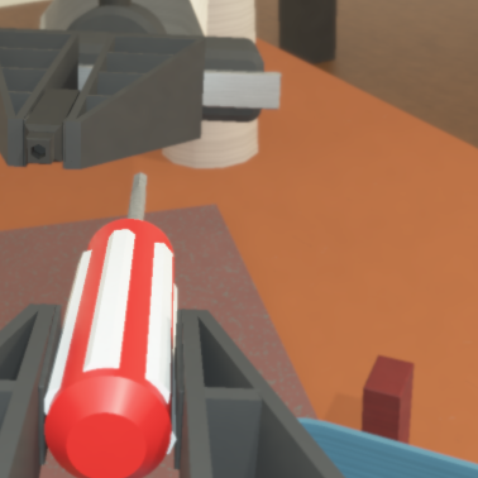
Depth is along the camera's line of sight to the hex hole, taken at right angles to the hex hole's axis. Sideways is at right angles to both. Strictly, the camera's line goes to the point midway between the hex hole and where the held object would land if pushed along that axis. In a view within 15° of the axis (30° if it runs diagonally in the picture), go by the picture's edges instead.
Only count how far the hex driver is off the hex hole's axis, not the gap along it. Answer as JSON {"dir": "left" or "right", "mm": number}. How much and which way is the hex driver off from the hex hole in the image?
{"dir": "right", "mm": 23.9}

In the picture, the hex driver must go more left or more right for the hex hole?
More left

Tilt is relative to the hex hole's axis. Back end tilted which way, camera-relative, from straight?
Toward the camera.

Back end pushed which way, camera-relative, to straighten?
Away from the camera.
